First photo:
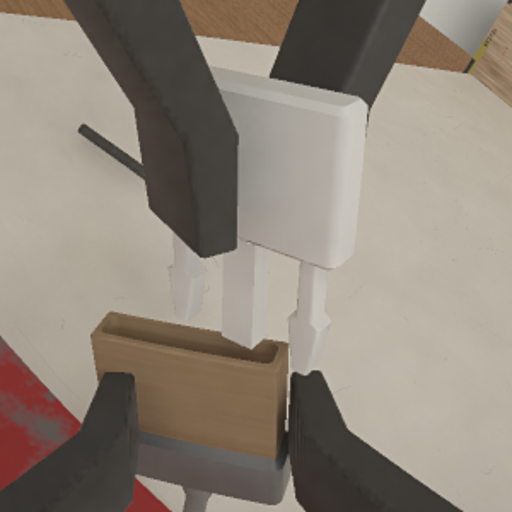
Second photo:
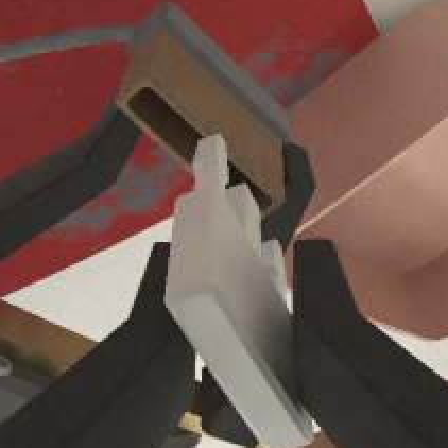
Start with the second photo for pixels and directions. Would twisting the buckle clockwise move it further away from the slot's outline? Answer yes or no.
Yes

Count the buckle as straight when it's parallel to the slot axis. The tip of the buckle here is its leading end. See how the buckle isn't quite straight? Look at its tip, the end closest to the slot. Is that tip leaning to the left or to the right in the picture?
Left

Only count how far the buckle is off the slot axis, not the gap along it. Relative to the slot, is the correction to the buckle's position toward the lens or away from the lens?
Toward the lens

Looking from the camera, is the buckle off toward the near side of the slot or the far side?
Far side

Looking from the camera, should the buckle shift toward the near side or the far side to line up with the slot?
Near side

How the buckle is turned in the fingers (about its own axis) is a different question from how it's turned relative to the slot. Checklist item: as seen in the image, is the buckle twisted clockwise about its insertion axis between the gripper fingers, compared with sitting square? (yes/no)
No

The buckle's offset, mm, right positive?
7 mm

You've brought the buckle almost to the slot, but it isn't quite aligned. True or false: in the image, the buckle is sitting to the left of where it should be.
False
